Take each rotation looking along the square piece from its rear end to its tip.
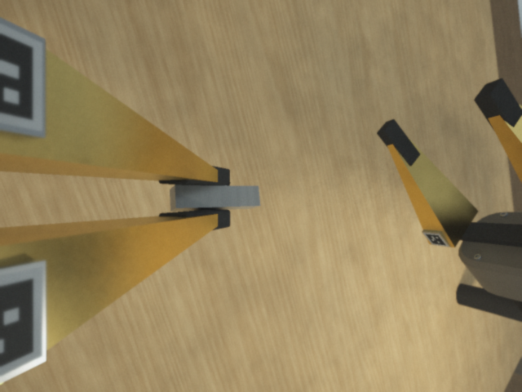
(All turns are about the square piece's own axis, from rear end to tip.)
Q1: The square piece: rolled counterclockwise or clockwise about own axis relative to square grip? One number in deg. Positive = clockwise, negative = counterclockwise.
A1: -10
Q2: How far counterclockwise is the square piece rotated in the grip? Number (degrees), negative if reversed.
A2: 10
